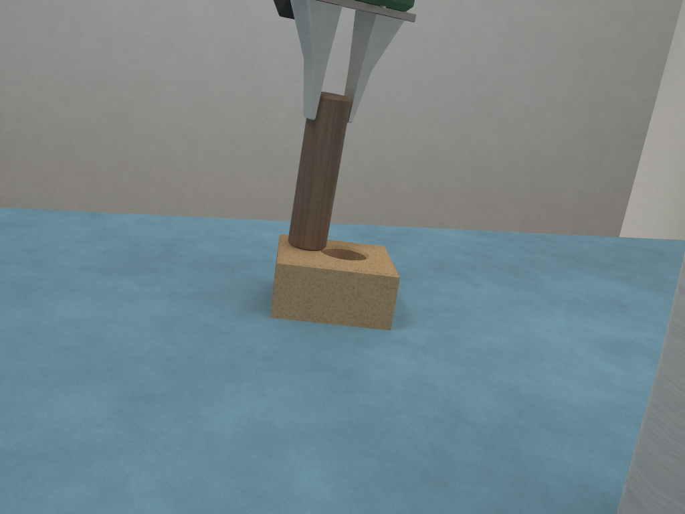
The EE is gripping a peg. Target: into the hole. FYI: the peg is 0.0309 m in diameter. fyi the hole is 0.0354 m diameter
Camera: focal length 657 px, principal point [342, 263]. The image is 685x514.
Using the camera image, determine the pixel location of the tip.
[306, 245]
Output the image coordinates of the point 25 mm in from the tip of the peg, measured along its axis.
[311, 215]
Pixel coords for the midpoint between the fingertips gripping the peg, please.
[328, 120]
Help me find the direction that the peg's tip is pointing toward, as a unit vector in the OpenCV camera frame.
[-0.17, 0.93, 0.32]
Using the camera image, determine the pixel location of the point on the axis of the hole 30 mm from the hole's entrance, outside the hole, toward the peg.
[350, 216]
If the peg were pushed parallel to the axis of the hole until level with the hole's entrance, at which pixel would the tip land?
[306, 246]
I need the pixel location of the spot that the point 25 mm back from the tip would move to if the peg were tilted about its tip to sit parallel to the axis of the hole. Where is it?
[310, 214]
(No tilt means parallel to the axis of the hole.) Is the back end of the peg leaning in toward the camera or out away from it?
toward
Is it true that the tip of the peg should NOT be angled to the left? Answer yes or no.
yes
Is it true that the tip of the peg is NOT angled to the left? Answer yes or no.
no
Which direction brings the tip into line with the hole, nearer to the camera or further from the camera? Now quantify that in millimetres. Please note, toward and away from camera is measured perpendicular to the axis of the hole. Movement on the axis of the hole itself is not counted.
Unclear from this view: probably between 11.0 mm nearer and 2.0 mm further. I'd look again from closer, or from another side.
